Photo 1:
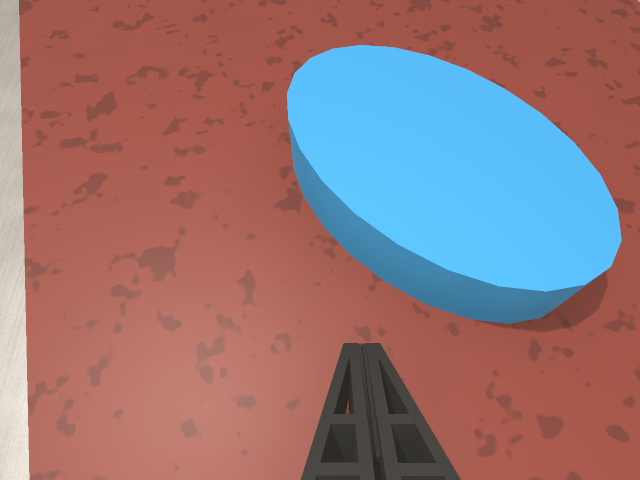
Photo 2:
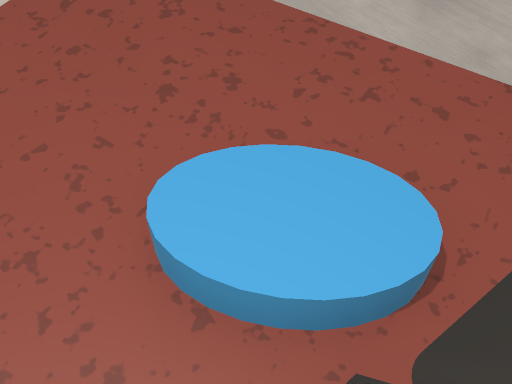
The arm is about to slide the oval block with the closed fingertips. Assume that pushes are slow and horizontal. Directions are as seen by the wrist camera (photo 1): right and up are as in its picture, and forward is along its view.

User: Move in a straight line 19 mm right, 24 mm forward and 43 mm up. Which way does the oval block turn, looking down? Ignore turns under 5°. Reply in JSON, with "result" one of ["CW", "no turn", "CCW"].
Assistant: {"result": "no turn"}

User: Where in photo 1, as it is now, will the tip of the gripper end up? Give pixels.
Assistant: [407, 222]

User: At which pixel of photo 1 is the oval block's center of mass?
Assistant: [428, 171]

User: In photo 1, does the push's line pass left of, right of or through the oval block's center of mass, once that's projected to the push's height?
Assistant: Through it

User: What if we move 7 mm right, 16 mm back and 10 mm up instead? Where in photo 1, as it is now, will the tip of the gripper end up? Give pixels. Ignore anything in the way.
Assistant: [395, 340]
